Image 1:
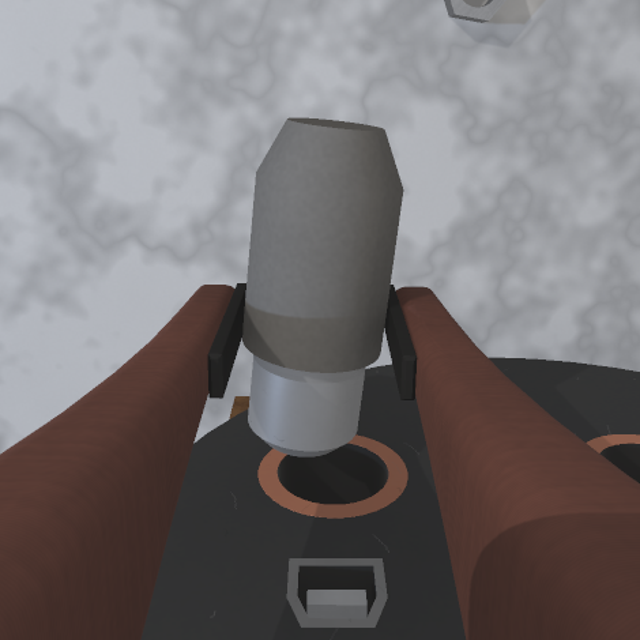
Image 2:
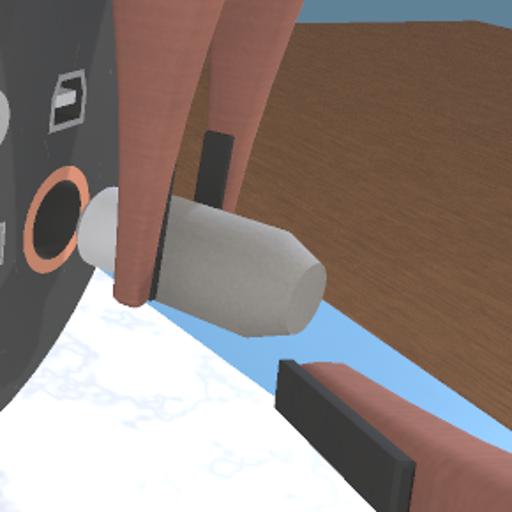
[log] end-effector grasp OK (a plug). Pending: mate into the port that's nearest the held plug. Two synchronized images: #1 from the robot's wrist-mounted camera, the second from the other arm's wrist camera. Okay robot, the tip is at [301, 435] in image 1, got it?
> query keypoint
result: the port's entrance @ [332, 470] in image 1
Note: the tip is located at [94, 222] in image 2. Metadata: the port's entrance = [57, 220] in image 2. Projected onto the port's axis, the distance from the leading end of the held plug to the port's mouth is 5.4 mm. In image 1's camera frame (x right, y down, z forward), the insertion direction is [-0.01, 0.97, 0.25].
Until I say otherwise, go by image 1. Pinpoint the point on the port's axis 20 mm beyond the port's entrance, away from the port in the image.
[335, 337]
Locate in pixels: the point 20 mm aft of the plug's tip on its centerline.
[316, 299]
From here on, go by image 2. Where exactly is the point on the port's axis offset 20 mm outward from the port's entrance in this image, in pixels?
[150, 250]
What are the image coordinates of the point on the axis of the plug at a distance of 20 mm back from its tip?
[184, 255]
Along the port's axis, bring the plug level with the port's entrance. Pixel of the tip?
[70, 215]
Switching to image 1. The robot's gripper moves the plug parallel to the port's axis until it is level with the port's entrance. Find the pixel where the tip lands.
[301, 470]
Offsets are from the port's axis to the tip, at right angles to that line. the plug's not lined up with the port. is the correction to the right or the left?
to the right
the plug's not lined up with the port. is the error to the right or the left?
to the left
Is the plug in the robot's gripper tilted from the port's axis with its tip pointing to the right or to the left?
left
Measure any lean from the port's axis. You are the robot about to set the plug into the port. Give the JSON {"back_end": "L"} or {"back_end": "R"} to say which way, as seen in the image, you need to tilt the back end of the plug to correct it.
{"back_end": "L"}
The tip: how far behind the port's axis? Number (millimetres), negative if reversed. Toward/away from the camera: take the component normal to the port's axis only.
0.1
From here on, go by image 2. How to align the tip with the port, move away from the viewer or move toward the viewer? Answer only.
toward
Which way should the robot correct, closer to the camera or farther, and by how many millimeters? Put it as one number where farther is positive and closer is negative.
-4.1 mm
